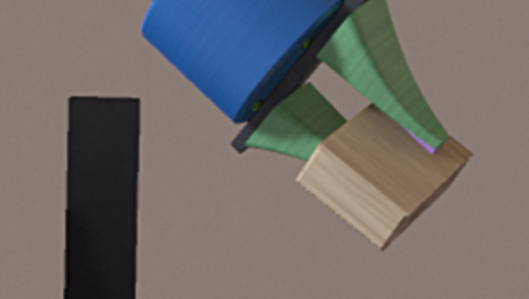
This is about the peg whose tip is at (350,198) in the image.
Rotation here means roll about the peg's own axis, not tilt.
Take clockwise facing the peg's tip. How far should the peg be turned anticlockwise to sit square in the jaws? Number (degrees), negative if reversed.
-6
